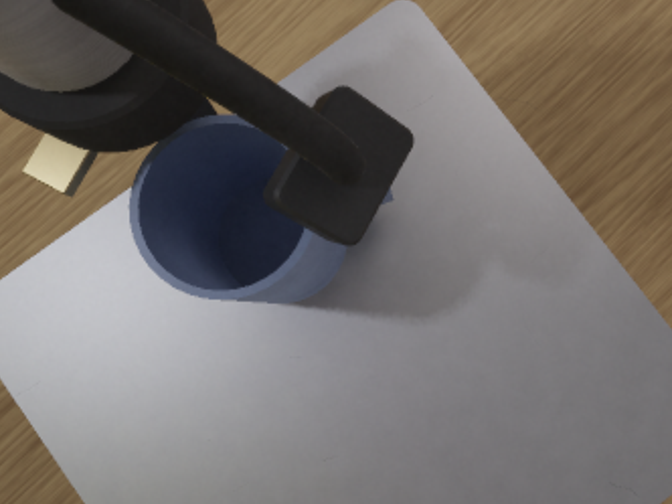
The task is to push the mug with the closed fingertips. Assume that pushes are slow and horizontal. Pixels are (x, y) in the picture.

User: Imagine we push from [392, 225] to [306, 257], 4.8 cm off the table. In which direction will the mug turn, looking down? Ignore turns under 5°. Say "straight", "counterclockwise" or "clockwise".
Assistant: clockwise
